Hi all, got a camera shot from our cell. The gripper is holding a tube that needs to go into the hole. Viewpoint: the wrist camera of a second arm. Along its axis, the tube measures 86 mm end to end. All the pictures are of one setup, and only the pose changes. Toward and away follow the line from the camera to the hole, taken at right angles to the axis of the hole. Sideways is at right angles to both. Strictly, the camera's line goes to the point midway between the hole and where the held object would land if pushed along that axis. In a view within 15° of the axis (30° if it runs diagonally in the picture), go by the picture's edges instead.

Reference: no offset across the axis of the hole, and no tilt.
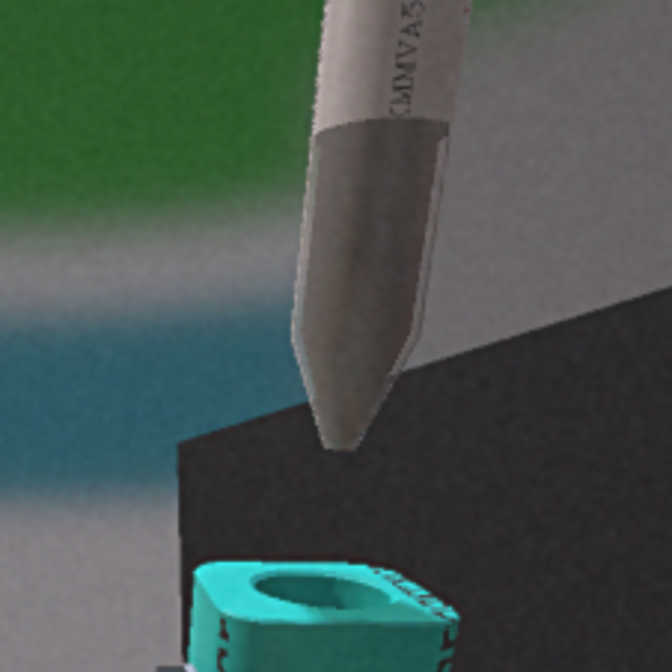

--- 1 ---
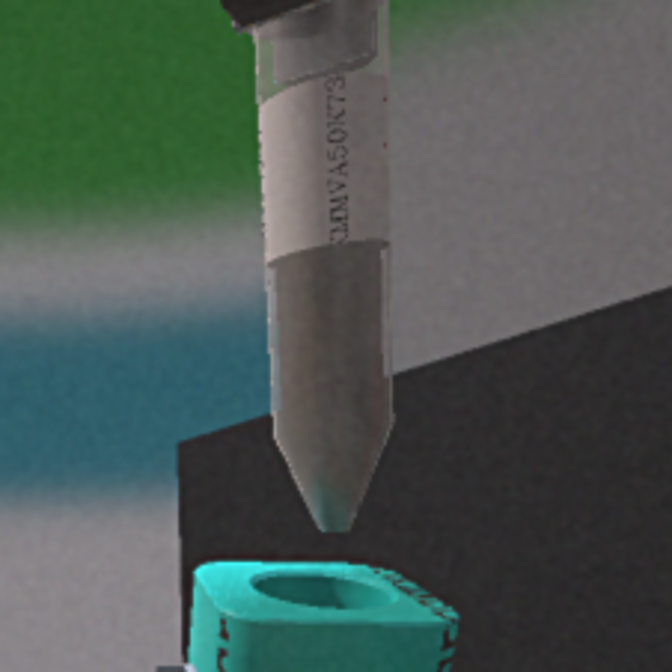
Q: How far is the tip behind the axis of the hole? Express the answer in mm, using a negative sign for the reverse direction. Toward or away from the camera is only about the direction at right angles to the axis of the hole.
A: 4.7
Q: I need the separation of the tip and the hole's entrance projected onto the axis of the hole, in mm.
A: 8.6 mm

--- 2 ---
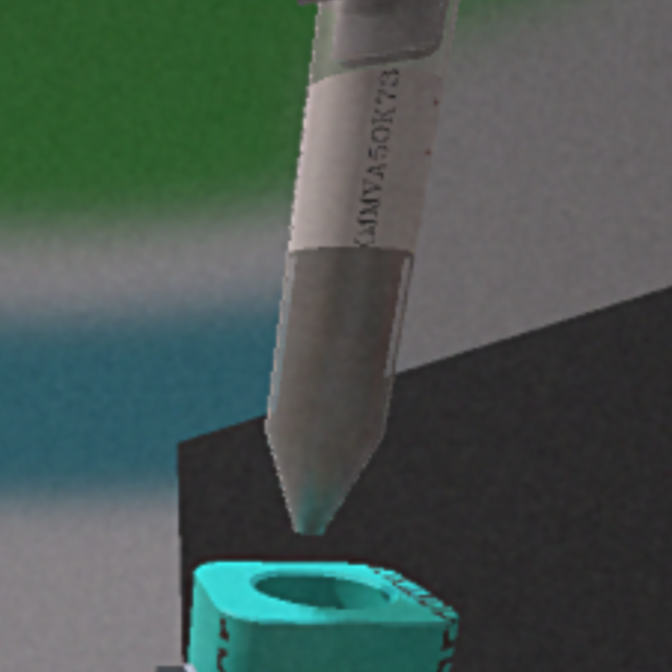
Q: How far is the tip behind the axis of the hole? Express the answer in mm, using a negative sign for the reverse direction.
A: 4.8
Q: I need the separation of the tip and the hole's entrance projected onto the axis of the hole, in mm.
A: 8.0 mm
